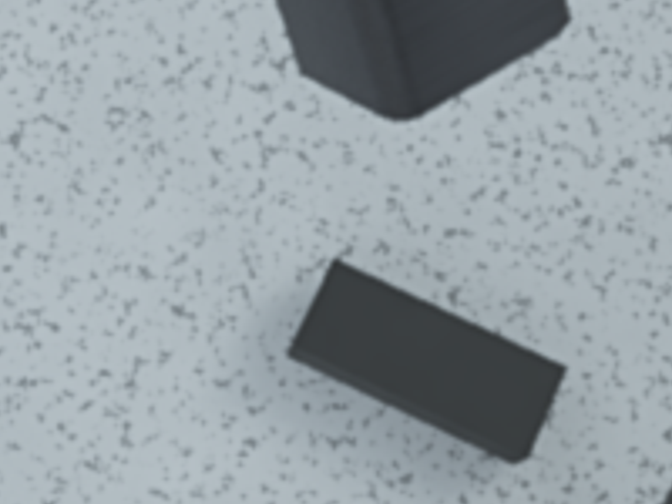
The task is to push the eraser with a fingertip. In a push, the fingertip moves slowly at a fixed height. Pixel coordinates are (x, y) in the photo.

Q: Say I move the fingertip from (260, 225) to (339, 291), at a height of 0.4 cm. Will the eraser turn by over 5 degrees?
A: No.
